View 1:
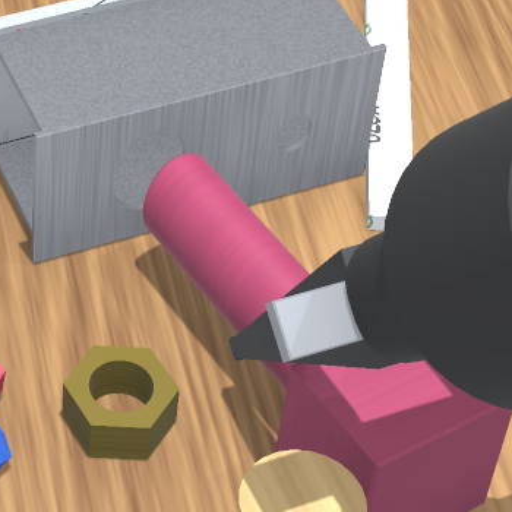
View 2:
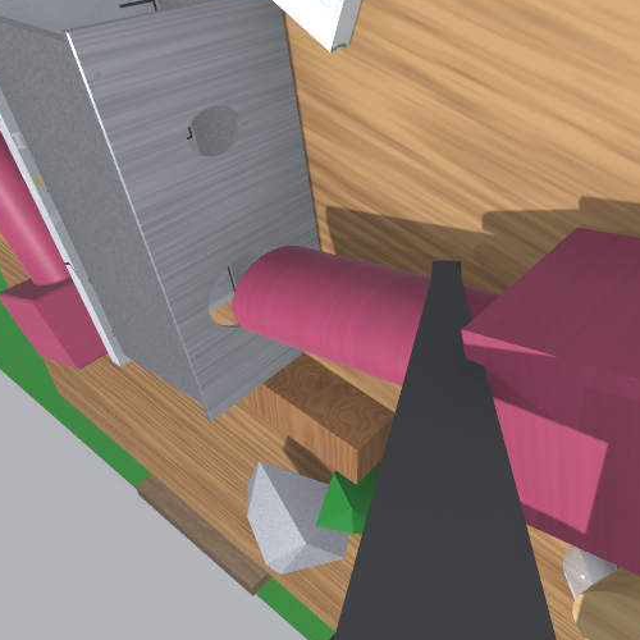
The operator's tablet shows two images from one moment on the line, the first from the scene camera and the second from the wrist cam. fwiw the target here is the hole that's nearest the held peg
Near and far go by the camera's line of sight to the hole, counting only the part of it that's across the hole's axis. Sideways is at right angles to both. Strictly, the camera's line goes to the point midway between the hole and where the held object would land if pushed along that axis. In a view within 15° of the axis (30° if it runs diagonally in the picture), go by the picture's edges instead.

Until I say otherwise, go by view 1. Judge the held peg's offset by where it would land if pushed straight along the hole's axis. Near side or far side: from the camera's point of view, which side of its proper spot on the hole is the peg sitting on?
Far side

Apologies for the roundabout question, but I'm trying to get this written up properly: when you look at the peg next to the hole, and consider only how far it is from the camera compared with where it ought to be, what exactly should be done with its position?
Move it closer to the camera

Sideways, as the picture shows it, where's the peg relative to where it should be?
Too far right

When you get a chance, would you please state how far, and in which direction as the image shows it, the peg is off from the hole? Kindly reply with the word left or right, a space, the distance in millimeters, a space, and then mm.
right 4 mm

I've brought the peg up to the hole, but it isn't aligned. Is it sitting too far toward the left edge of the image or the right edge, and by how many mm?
The right edge, 4 mm

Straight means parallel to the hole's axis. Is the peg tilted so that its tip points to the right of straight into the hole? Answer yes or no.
no

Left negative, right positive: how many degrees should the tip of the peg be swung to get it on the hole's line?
9°
